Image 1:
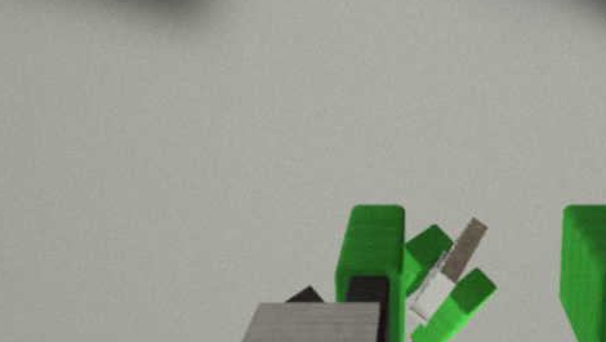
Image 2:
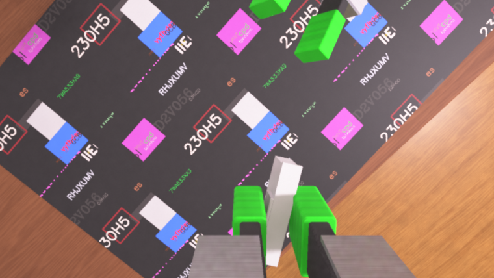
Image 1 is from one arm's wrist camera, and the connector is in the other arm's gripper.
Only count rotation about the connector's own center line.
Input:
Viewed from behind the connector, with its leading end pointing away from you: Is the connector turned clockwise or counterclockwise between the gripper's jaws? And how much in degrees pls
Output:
13° clockwise
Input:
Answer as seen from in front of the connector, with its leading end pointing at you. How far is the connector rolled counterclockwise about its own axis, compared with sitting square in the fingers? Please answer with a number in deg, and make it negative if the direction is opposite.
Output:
+13
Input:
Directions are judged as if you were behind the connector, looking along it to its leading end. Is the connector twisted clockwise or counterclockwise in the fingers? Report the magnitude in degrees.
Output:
13° clockwise
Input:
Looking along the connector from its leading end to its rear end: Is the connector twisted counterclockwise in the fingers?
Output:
Yes
